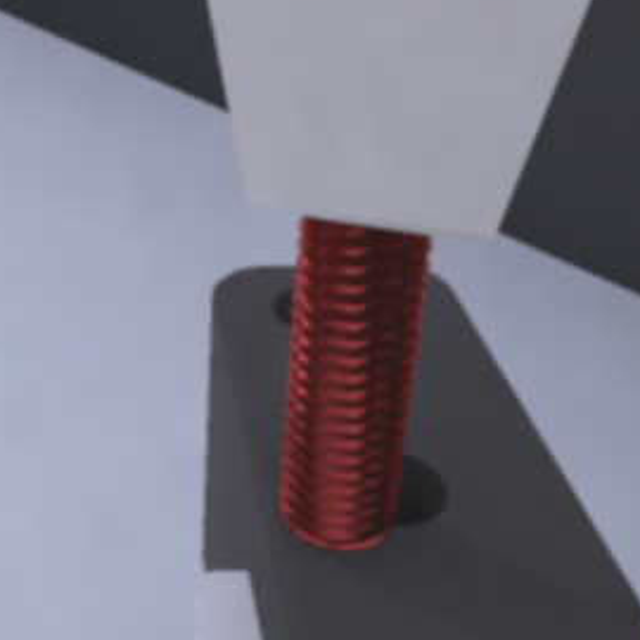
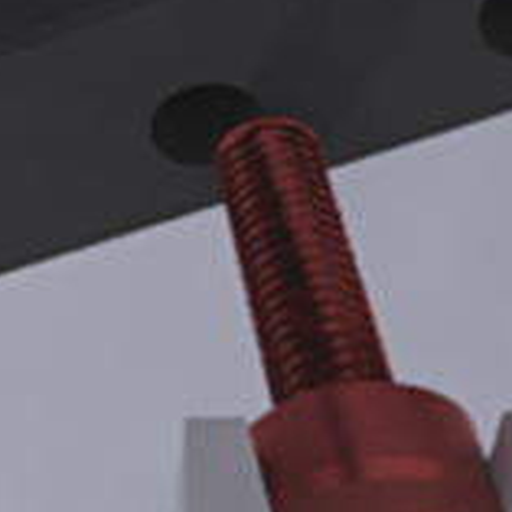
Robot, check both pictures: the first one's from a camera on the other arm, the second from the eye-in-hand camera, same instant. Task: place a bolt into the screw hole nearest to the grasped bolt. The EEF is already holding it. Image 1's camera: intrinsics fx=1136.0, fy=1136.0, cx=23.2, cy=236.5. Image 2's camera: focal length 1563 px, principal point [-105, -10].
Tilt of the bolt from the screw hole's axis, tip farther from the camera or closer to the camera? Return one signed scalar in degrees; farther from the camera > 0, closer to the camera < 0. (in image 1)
+1
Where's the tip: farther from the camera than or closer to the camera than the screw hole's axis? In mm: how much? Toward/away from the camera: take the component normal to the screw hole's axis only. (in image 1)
Closer, 6.4 mm
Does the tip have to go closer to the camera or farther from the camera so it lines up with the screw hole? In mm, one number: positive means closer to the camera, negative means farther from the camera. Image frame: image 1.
-6.4
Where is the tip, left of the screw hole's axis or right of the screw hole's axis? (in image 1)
Left
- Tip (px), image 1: [335, 514]
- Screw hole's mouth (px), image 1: [386, 485]
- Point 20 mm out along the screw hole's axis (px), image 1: [407, 330]
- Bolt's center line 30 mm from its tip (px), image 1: [361, 267]
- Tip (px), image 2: [265, 152]
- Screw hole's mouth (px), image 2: [206, 125]
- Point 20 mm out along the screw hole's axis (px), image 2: [236, 261]
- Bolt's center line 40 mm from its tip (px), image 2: [350, 455]
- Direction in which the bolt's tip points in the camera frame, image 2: [-0.01, -0.62, 0.79]
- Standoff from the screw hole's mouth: 0.2 mm
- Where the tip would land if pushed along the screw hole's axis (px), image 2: [265, 150]
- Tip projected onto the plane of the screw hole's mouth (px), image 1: [335, 516]
